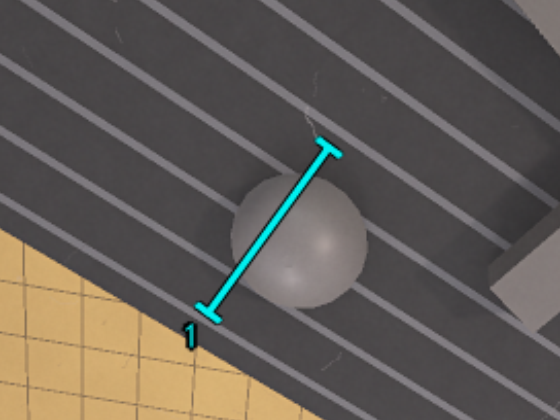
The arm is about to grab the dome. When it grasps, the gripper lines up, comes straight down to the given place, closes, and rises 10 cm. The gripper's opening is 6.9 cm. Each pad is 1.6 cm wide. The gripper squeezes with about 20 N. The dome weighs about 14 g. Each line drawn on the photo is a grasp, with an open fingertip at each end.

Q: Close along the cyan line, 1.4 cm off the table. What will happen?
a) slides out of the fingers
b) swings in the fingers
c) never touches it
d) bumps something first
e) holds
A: a
